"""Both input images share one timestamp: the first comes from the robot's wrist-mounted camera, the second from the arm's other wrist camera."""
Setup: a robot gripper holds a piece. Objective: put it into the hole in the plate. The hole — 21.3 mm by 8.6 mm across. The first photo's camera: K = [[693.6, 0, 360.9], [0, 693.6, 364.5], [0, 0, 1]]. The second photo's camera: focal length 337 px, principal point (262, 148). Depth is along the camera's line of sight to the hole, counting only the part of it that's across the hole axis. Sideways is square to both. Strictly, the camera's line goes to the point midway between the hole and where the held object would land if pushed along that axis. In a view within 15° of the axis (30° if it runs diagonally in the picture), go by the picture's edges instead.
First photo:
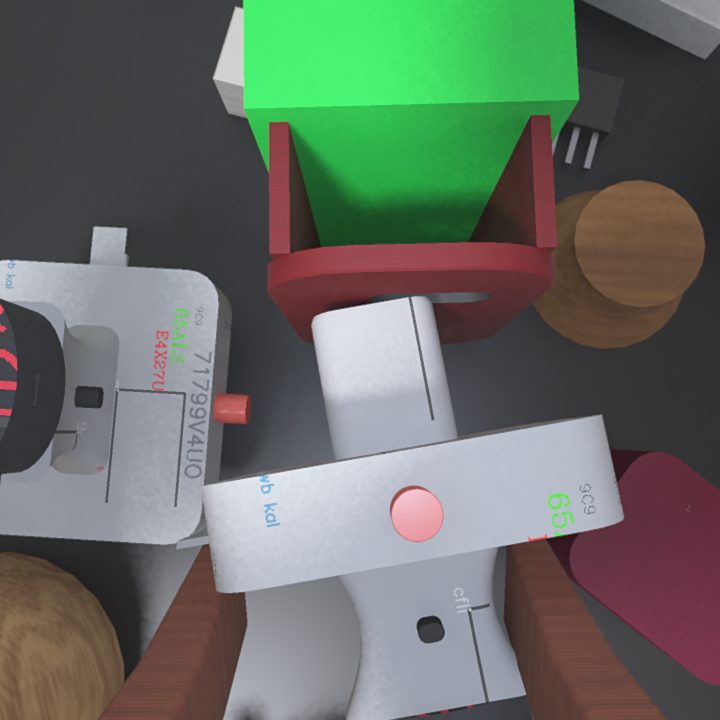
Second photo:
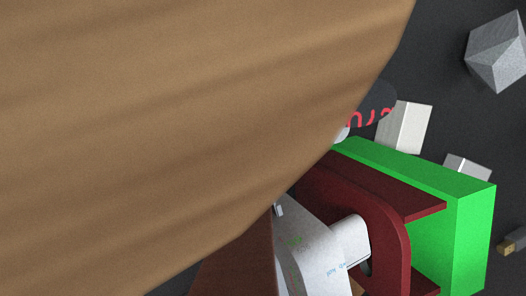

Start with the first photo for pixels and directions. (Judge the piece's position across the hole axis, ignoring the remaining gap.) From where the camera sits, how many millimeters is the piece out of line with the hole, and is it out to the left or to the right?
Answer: 10.2 mm, to the left
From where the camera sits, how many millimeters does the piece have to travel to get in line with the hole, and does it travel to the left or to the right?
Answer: 10.2 mm, to the right
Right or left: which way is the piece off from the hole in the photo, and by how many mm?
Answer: Left, 10.2 mm
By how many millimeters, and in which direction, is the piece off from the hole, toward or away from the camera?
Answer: 0.8 mm toward the camera
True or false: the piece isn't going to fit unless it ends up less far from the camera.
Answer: False
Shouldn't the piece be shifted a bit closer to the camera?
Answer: No
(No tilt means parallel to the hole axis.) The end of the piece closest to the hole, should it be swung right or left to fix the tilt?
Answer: It should be swung right.
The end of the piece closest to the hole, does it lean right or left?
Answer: It leans left.
